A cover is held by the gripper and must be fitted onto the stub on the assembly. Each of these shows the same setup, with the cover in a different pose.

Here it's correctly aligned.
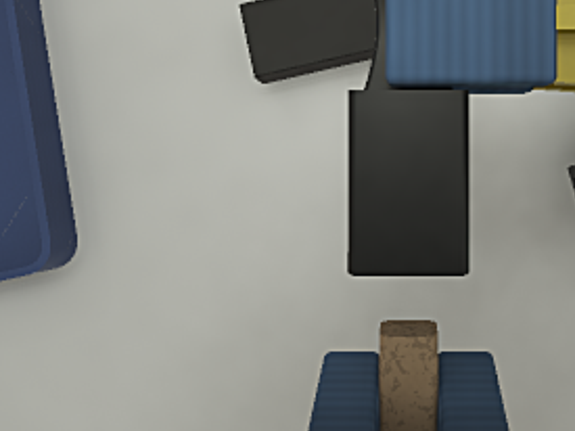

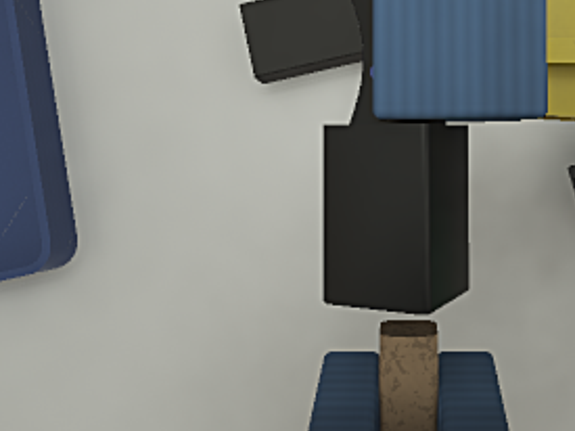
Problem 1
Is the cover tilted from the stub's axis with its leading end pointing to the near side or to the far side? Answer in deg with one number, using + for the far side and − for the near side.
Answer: 0
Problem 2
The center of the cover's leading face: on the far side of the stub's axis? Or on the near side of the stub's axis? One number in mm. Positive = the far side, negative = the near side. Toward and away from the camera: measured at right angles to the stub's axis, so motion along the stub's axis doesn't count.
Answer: 0
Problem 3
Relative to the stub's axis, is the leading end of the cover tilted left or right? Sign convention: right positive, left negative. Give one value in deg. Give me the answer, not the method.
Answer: 0
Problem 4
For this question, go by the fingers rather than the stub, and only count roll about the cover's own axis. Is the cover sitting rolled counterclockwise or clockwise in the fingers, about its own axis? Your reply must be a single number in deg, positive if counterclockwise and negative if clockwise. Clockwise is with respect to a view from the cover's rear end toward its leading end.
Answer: -25
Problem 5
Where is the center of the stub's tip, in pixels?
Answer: [408, 327]
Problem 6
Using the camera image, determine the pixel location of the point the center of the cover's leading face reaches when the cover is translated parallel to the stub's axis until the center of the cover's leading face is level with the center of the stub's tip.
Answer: [398, 328]
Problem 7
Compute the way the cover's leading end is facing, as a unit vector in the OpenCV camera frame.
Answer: [0.00, 1.00, -0.04]

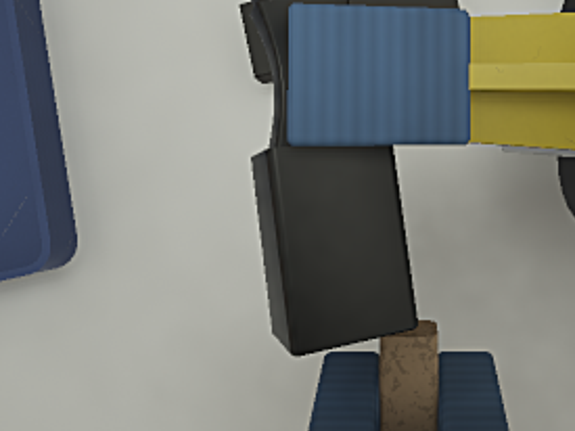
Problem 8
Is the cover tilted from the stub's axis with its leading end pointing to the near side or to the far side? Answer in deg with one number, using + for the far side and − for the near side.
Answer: -3
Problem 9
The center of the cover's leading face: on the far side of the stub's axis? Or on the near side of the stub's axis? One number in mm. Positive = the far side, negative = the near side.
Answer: -7
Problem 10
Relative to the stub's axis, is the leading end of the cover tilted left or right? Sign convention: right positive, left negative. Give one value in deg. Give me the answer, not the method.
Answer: 8
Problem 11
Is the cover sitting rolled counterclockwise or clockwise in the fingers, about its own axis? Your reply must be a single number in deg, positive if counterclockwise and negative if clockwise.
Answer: 10
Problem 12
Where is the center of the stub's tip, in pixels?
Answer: [408, 327]
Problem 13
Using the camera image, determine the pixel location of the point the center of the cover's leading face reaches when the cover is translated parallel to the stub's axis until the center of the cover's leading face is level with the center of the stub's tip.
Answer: [342, 344]
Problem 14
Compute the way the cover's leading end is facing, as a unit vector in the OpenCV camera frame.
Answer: [0.14, 0.99, -0.09]

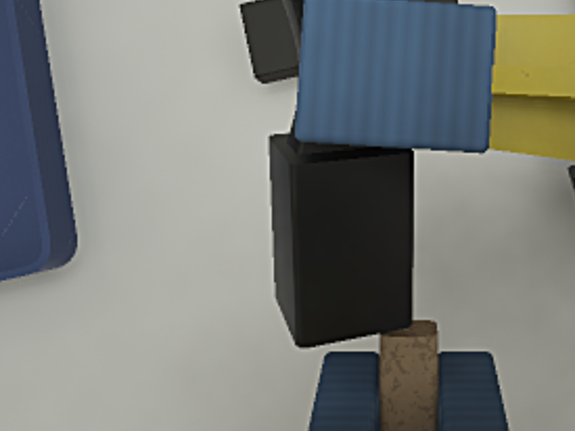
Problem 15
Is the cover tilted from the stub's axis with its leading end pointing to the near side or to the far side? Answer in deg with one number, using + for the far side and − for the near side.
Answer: 14
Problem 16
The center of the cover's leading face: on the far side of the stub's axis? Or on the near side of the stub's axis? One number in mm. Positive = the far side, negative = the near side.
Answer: 0
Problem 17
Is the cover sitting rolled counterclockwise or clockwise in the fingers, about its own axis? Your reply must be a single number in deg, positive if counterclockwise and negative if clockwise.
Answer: 22
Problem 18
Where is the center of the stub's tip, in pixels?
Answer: [408, 327]
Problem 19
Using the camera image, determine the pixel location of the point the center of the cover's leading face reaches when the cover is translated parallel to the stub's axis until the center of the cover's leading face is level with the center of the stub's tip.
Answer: [341, 328]
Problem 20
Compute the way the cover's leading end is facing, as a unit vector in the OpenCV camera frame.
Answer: [0.00, 0.98, 0.20]

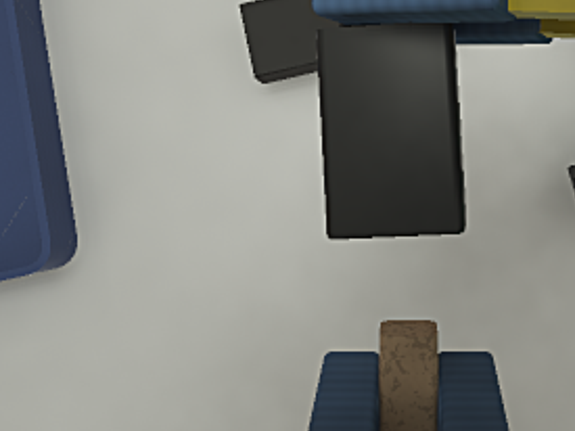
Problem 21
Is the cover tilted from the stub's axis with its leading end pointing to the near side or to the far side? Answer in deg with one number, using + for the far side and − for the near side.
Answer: 0
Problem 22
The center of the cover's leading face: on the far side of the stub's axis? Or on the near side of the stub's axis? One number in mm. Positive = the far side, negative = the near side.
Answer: -11
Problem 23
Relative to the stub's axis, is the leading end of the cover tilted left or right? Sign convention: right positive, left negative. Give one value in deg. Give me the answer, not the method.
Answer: 3
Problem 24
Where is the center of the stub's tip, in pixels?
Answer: [408, 327]
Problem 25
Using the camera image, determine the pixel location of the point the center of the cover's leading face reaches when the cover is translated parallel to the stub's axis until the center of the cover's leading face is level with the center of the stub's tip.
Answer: [401, 354]
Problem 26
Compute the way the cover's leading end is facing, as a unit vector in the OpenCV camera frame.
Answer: [0.06, 1.00, -0.04]

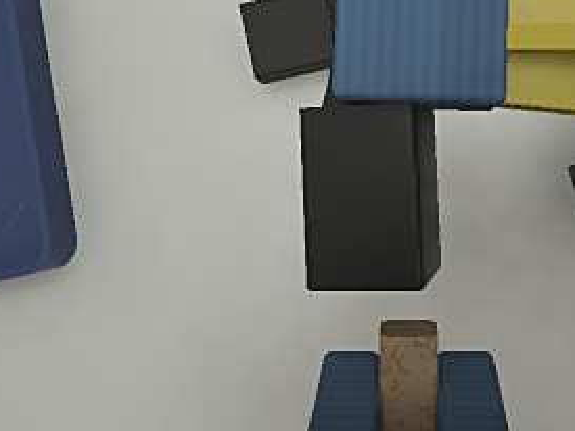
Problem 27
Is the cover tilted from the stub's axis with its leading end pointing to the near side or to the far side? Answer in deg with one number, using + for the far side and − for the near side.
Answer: 0
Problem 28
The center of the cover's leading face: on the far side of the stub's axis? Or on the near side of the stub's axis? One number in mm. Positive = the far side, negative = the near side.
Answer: 0
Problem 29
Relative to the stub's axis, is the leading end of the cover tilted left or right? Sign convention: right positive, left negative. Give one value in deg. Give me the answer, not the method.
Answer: 3
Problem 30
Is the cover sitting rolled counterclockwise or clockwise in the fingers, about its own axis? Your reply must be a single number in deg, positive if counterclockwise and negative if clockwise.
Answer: -9
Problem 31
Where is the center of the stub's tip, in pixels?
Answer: [408, 327]
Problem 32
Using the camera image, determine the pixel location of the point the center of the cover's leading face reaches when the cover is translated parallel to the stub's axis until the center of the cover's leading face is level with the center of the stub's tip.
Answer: [377, 328]
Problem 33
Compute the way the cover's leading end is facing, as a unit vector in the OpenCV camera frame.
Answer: [0.05, 1.00, -0.03]

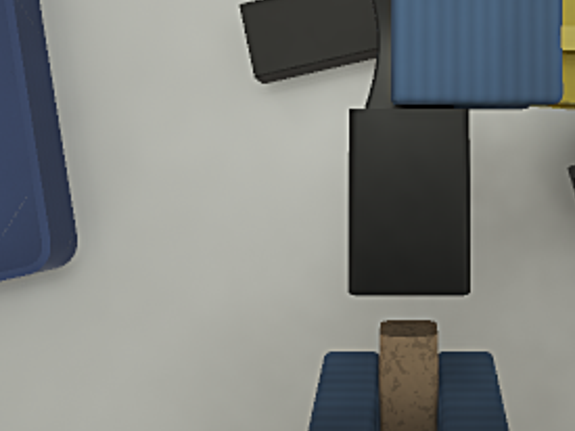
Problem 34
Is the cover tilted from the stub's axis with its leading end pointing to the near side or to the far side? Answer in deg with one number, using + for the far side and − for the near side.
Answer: 0
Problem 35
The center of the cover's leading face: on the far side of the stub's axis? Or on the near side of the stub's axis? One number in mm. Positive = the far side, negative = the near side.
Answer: 0
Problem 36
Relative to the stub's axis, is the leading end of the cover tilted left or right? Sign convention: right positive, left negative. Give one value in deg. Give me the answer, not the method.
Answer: 0
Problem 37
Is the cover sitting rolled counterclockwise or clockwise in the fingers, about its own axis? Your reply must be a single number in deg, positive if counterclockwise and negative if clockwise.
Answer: -4
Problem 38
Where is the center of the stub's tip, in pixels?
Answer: [408, 327]
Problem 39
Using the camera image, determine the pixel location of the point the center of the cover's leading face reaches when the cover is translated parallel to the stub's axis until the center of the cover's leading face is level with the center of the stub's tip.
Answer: [409, 328]
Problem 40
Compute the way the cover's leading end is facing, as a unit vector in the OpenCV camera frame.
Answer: [0.00, 1.00, -0.04]

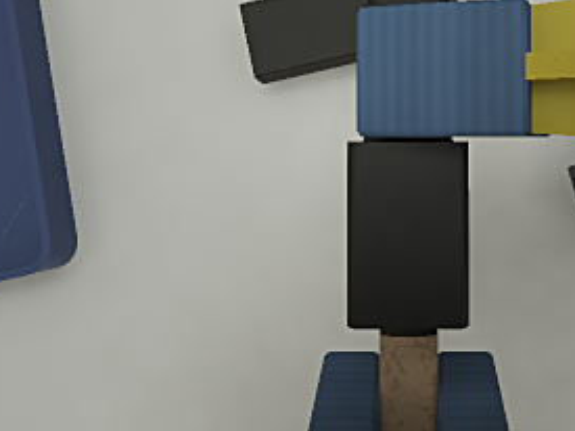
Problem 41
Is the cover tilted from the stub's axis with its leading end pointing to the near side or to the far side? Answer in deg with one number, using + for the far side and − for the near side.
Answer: 0
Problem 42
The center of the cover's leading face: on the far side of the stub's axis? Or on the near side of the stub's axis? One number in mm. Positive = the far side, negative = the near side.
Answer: 0
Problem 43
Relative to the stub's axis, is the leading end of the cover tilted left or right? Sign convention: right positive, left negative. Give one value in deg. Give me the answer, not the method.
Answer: 0
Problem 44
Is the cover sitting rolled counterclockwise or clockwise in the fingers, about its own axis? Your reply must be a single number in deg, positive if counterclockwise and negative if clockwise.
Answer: 18
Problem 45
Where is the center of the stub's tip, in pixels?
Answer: [408, 327]
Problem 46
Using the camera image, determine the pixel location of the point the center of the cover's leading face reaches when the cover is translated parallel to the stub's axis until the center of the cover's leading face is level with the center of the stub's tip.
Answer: [408, 327]
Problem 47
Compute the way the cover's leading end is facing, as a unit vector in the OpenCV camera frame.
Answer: [0.00, 1.00, -0.04]
